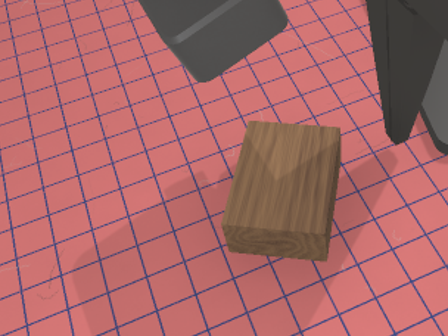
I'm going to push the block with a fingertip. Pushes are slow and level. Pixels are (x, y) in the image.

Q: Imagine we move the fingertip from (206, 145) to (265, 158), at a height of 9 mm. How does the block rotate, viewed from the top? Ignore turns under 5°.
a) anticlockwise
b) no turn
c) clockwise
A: c
